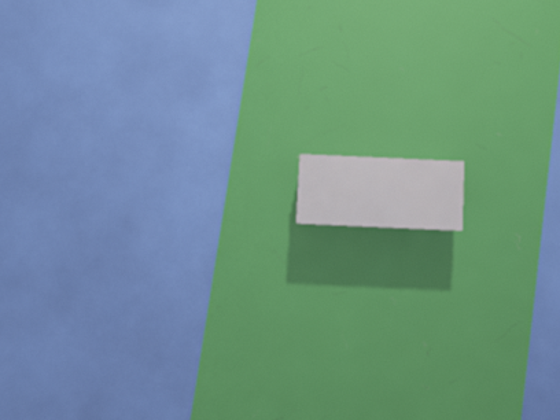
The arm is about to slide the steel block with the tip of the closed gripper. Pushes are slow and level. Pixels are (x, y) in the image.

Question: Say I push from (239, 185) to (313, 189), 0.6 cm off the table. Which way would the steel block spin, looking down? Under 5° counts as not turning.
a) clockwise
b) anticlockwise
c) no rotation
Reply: c
